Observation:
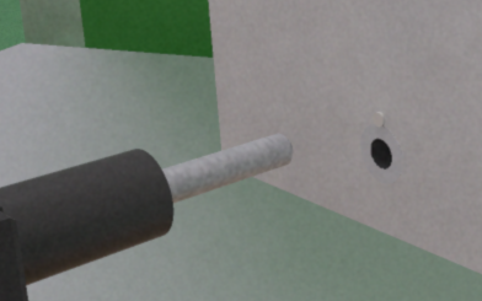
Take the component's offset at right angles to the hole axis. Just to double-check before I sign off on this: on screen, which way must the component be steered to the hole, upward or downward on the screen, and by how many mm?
Downward, 4.8 mm
